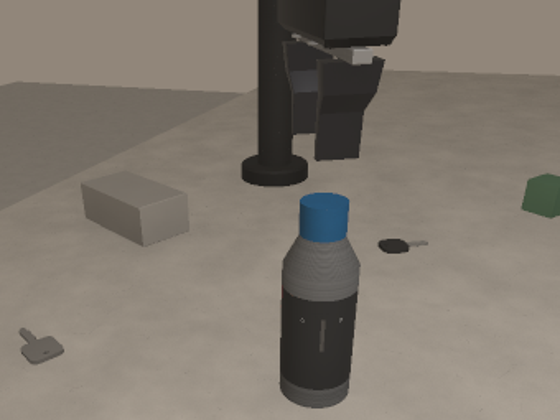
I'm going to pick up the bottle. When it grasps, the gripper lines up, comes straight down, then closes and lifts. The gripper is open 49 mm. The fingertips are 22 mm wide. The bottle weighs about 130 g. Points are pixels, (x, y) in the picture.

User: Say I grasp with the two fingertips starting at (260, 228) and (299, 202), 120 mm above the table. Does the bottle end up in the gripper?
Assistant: No.
